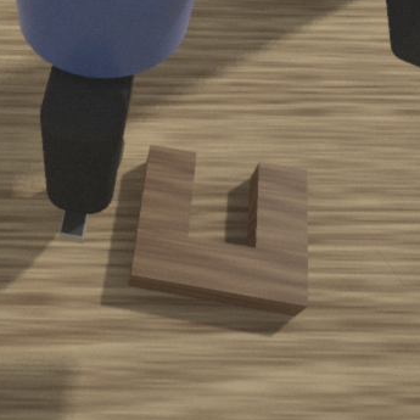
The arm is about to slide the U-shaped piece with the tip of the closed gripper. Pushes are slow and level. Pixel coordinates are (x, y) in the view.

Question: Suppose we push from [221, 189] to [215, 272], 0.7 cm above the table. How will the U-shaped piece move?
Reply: It slides along with almost no turn.
